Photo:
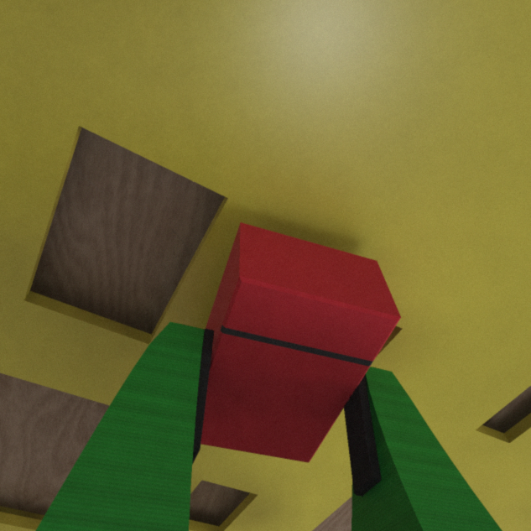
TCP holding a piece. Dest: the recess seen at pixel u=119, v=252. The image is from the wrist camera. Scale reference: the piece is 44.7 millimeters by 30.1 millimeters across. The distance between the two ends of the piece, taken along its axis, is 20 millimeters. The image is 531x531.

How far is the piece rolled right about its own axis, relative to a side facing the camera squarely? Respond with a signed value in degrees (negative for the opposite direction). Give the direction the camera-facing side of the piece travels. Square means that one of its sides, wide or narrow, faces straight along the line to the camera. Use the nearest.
22.6
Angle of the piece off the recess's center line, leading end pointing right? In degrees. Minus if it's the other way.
0.8
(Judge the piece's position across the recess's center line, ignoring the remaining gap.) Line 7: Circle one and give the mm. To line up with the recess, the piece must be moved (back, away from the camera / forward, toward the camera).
Forward, toward the camera, 8.9 mm
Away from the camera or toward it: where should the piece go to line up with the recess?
Toward it
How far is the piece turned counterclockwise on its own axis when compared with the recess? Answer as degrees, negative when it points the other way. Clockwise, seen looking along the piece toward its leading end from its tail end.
10.7
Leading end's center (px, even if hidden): [275, 321]
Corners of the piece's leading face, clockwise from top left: [242, 224], [372, 260], [299, 395], [192, 373]
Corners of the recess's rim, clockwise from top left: [78, 125], [228, 198], [149, 344], [23, 300]
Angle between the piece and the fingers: 9.2°
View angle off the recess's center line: 33.6°
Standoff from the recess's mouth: 7.4 mm
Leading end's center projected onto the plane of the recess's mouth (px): [273, 302]
